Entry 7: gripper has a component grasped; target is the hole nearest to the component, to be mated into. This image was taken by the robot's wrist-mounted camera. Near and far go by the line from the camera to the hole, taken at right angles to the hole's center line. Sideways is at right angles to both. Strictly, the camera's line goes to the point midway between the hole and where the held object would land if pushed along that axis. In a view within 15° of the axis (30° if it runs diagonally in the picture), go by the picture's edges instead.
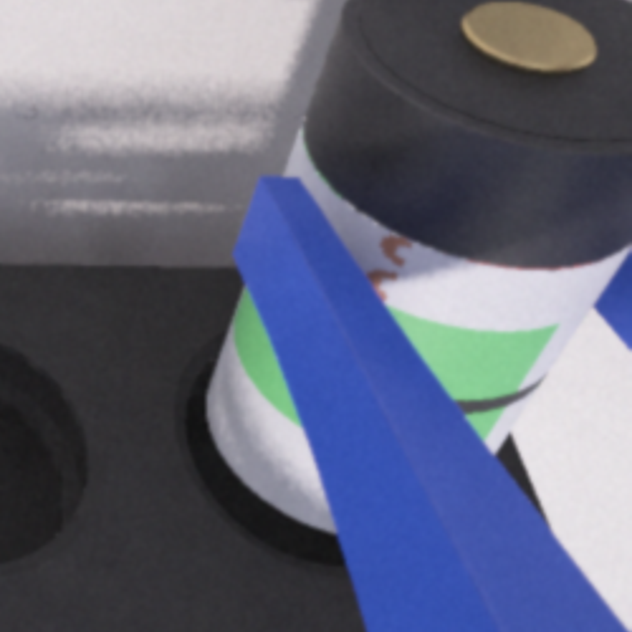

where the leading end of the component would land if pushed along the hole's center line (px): [320, 446]
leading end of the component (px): [334, 431]
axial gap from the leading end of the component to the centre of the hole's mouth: 4.7 mm

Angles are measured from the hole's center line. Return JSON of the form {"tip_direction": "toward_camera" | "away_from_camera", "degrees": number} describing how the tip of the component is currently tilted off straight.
{"tip_direction": "toward_camera", "degrees": 4}

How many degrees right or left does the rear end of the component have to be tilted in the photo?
11° right.
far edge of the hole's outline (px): [380, 370]
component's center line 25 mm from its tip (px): [398, 301]
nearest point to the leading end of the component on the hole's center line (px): [327, 425]

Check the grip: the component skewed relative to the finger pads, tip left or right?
right
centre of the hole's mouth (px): [313, 440]

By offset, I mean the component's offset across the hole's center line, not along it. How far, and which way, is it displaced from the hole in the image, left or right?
1.1 mm right

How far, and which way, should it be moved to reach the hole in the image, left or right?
1.1 mm left
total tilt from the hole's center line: 12 degrees
